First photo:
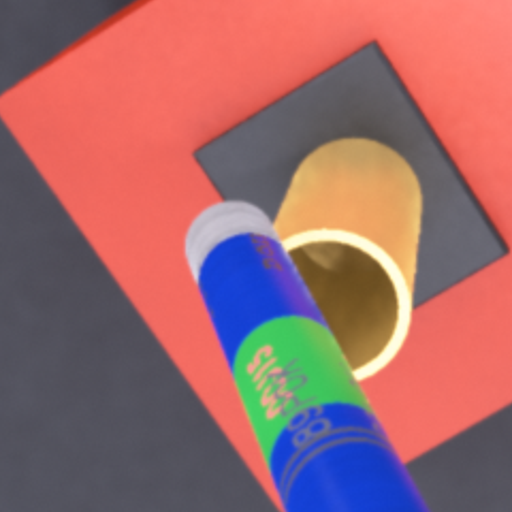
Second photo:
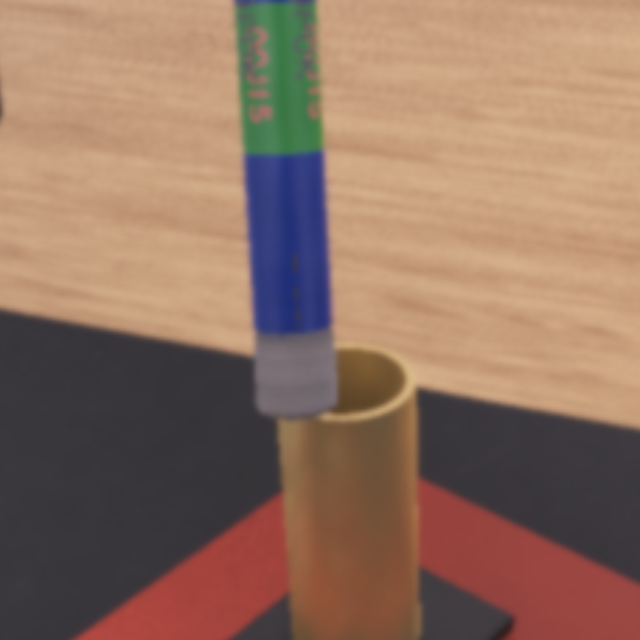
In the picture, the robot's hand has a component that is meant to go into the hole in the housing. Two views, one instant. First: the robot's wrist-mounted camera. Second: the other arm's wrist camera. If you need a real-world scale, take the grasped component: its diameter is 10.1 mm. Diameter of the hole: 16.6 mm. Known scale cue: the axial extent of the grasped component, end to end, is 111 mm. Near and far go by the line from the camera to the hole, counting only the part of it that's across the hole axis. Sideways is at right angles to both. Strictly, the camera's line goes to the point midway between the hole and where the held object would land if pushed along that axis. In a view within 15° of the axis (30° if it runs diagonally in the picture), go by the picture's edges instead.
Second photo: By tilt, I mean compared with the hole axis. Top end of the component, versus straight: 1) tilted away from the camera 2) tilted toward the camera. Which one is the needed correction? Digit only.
2

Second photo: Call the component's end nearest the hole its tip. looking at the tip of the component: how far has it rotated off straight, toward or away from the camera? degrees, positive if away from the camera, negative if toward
-18°

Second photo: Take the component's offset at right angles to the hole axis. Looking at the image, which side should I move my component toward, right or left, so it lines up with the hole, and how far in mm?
Right, 6.5 mm

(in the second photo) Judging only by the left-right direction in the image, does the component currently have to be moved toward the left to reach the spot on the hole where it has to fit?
No

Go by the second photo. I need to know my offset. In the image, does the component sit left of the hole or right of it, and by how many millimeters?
Left of it, 6.5 mm

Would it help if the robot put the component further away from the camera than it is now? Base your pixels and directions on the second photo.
Yes

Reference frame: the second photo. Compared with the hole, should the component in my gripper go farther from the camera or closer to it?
It should go farther from the camera.

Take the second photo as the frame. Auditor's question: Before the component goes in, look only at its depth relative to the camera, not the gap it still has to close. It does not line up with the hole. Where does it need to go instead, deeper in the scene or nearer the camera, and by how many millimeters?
Deeper in the scene, 12.6 mm
